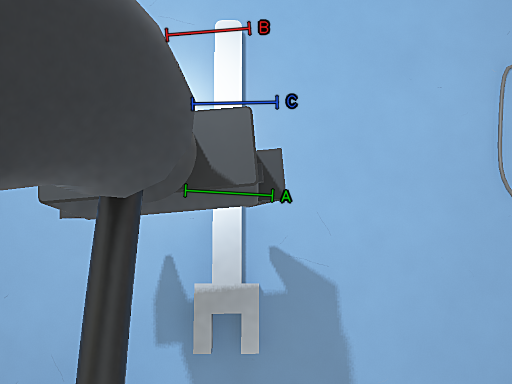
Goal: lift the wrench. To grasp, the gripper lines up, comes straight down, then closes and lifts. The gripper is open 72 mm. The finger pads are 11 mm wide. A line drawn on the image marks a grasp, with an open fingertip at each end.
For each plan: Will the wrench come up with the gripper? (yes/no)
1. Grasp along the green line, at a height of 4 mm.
yes
